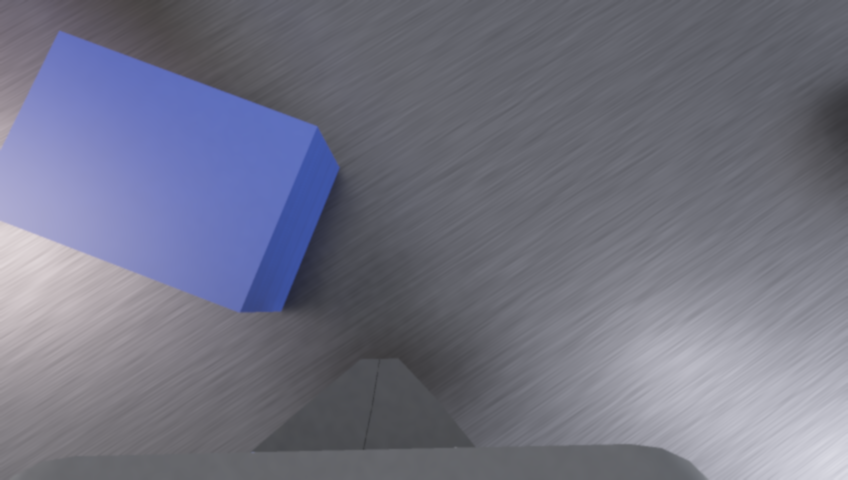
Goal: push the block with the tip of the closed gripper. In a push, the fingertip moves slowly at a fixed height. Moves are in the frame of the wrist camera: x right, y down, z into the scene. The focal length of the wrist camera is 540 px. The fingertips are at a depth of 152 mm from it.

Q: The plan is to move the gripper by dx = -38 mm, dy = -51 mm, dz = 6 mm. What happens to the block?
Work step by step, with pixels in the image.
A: The push goes from (380, 383) to (253, 203).
In the image, it goes mostly up.
The center of mass is at (181, 185). Projected to the push's height, it's at (153, 171).
The push's line passes right of the center of mass.
Pushing up, right of the center of mass, turns it counterclockwise.
Answer: It slides, and turns counterclockwise by about 10° (seen from above).

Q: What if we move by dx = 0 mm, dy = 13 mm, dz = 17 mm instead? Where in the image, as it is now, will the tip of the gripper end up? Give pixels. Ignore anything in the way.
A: (385, 409)

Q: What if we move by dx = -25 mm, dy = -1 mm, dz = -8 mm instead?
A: (285, 387)

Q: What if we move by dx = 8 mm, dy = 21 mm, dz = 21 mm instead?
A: (411, 429)
